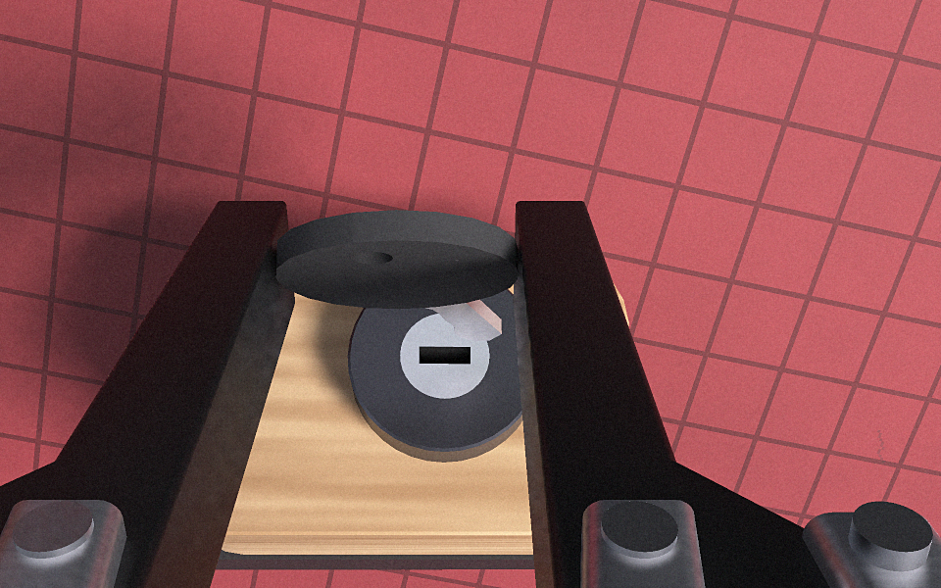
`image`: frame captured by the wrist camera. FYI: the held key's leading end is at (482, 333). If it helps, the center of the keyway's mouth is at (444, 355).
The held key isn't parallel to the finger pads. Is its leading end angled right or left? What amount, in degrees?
16 degrees right
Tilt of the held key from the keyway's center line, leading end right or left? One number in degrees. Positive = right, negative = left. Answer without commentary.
+17
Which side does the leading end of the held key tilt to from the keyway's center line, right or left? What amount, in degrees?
17 degrees right
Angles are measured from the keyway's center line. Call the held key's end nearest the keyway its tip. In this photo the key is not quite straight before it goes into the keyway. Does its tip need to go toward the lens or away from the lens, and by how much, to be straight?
Toward the lens, 7°
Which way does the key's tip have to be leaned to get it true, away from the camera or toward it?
Toward
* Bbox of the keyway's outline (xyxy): [419, 346, 470, 364]
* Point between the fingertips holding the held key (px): (402, 254)
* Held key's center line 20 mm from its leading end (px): (437, 296)
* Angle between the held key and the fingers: 46 degrees
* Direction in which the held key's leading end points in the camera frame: [0.27, 0.25, 0.93]
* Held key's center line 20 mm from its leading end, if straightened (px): (490, 278)
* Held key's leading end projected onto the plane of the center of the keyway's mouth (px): (479, 356)
